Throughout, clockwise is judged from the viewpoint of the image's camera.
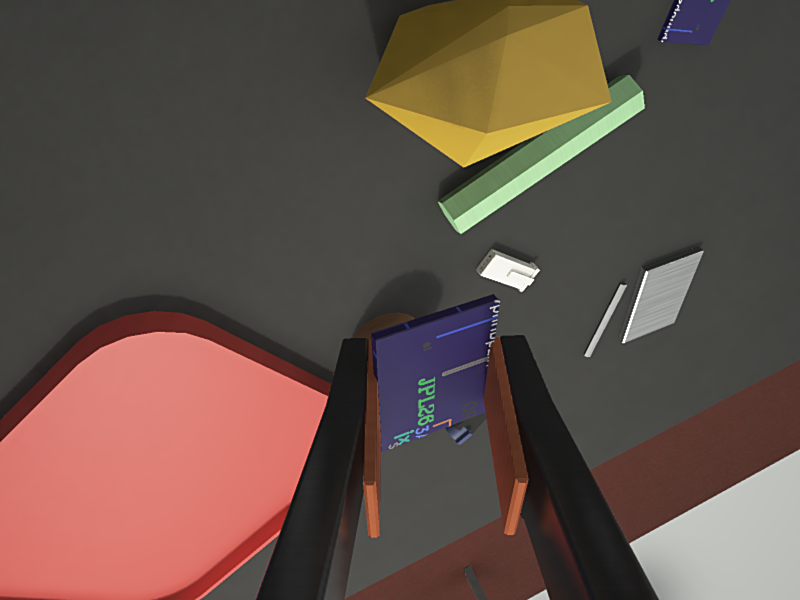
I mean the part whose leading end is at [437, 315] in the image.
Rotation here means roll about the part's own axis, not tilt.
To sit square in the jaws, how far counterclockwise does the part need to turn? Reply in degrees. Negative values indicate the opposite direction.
-24
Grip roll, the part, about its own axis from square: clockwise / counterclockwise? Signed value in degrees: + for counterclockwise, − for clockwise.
+24
